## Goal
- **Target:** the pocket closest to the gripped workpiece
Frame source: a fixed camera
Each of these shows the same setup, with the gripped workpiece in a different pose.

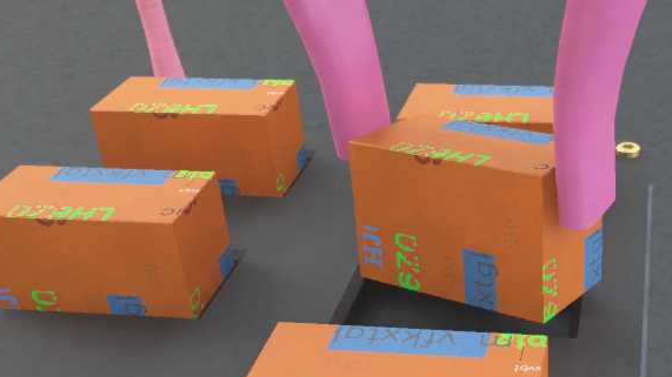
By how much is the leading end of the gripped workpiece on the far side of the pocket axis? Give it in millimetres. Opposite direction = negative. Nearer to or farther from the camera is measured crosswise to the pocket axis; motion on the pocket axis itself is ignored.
1
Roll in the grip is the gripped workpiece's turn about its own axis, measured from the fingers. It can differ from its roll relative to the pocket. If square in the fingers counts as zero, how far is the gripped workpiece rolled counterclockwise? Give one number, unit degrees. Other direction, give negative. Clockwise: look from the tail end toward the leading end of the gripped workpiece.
-1
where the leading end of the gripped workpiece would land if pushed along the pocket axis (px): (480, 289)
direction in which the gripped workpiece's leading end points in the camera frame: [0.02, 0.89, 0.45]

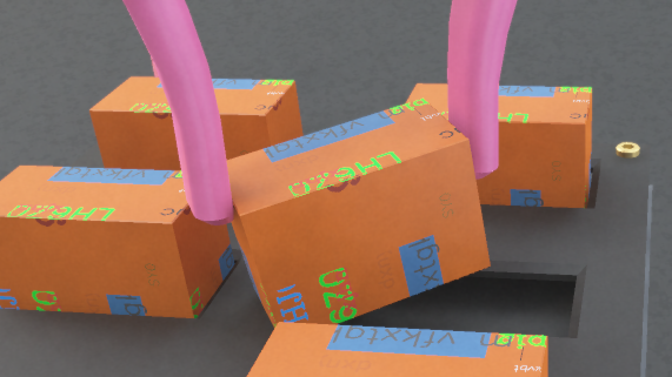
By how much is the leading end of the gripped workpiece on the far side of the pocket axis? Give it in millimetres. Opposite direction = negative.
4
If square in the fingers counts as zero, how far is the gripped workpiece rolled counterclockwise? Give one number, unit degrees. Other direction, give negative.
0
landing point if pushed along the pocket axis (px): (372, 292)
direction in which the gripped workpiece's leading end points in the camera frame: [0.12, 0.79, 0.59]

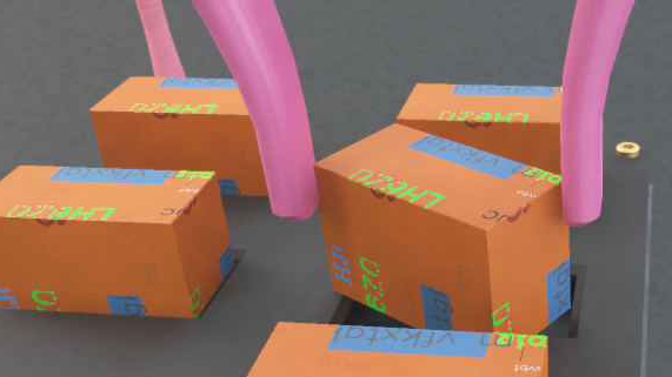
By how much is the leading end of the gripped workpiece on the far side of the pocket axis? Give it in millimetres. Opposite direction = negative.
-3
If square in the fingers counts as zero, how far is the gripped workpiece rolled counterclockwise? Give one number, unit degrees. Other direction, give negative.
-32
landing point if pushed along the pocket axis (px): (449, 302)
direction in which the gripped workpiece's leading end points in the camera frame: [0.05, 0.82, 0.57]

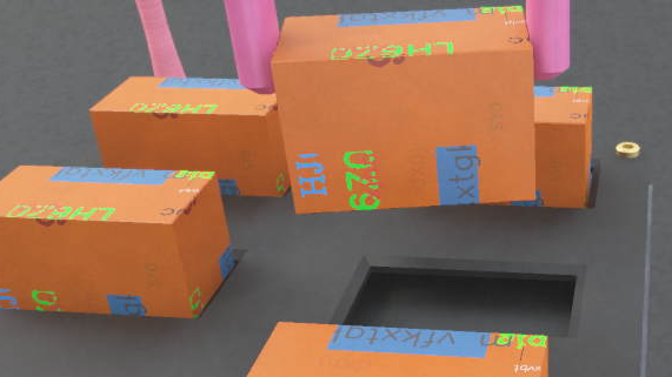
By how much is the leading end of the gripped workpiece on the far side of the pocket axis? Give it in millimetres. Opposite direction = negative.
2
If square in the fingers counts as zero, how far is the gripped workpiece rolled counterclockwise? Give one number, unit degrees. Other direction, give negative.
0
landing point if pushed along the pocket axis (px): (426, 291)
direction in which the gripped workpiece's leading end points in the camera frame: [0.02, 0.82, 0.57]

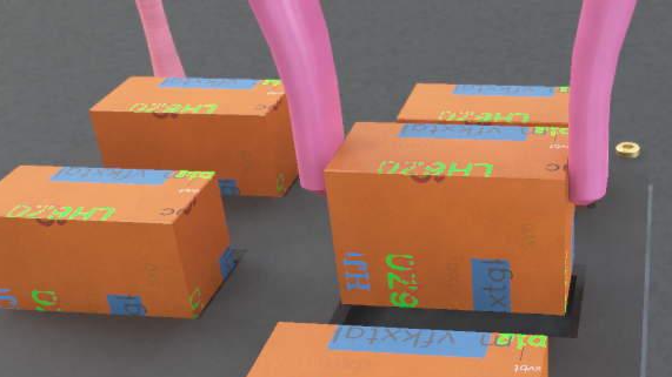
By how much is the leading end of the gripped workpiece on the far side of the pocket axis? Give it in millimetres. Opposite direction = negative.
0
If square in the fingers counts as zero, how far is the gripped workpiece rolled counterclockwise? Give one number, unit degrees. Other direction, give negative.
0
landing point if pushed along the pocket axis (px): (462, 293)
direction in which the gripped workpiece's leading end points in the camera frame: [0.02, 0.84, 0.55]

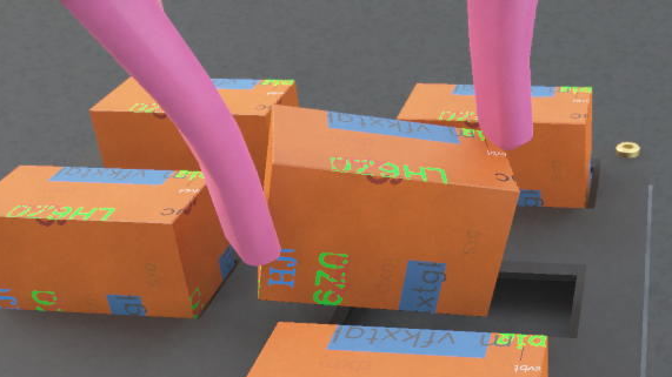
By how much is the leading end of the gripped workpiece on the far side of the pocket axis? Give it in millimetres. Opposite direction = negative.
0
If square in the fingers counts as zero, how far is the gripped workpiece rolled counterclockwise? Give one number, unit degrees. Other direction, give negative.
-24
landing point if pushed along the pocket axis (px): (374, 301)
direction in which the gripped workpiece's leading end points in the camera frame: [-0.23, 0.79, 0.56]

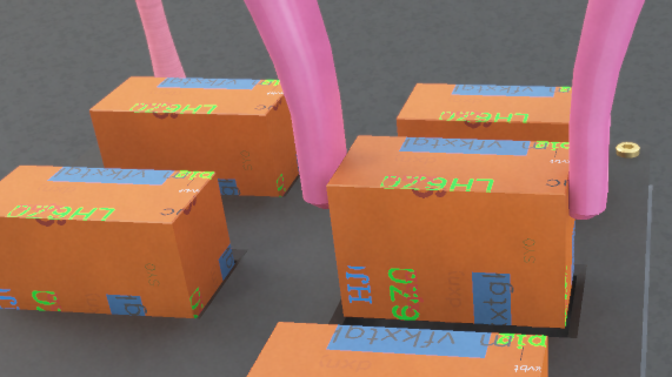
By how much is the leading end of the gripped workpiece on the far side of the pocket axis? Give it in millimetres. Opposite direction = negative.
0
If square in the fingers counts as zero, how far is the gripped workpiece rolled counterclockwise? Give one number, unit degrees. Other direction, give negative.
0
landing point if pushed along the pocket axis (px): (462, 293)
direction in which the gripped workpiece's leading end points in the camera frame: [0.02, 0.84, 0.55]

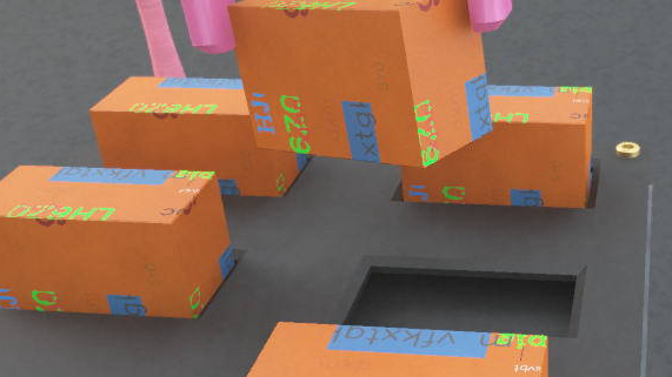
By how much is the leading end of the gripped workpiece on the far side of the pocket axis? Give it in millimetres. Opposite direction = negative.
18
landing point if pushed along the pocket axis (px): (385, 254)
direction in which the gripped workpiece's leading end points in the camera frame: [0.11, 0.88, 0.46]
